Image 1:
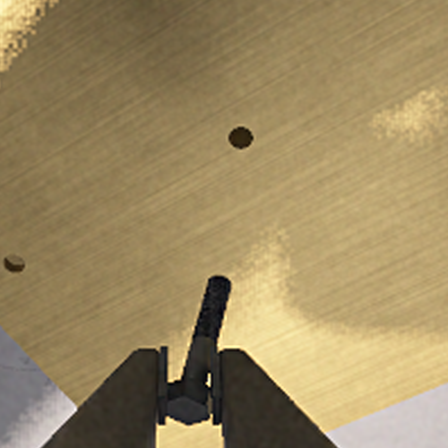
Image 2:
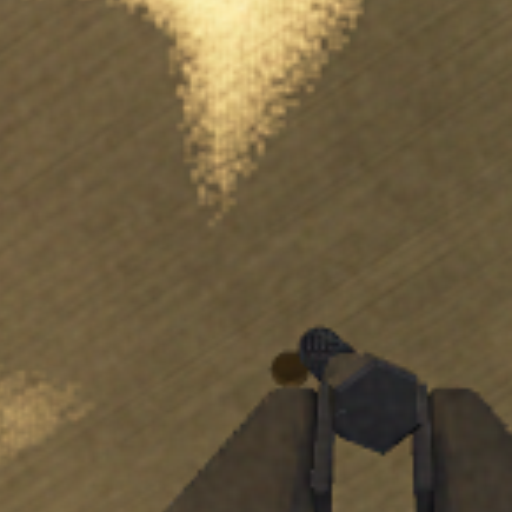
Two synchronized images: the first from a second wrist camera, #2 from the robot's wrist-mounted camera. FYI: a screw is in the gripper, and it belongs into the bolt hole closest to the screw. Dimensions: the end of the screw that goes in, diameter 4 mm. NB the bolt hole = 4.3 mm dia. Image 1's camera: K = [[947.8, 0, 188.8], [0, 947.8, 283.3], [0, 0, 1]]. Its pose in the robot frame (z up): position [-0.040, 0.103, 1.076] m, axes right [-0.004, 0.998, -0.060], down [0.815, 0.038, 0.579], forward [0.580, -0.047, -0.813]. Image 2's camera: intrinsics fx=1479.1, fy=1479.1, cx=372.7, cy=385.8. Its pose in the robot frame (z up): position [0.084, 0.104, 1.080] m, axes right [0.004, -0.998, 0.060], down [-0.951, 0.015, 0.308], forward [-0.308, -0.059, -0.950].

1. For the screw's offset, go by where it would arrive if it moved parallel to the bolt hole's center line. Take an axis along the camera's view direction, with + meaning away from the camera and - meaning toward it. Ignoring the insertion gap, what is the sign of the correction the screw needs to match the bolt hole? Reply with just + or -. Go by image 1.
-
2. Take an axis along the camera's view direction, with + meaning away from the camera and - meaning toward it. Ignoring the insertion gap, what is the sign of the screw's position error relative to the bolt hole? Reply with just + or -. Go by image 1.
+
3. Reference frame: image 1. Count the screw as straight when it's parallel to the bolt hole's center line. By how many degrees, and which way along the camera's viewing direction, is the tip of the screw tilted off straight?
7° toward the camera
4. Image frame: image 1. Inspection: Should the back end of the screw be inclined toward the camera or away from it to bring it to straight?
The back end should be inclined 7° toward the camera.
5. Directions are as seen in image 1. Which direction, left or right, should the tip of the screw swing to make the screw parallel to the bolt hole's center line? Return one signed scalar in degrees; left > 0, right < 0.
8
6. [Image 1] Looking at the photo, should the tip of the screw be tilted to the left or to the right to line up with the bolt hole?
To the left.
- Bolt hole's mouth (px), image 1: [240, 137]
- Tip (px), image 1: [219, 283]
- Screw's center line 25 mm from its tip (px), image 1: [188, 402]
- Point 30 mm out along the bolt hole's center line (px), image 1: [237, 228]
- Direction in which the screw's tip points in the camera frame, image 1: [0.20, -0.66, 0.72]
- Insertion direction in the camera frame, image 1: [0.06, -0.58, 0.81]
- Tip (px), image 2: [318, 348]
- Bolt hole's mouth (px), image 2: [290, 369]
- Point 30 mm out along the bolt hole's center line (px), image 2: [292, 468]
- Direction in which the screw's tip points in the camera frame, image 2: [-0.20, -0.19, 0.96]
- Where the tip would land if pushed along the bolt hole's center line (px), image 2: [311, 271]
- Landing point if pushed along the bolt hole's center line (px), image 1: [225, 191]
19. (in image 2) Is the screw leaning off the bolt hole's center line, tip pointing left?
Yes
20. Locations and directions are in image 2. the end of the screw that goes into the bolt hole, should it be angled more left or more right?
right
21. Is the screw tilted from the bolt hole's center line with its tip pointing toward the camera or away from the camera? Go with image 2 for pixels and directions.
Away
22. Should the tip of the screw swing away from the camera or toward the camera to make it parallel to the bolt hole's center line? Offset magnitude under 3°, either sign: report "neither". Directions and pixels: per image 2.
Toward
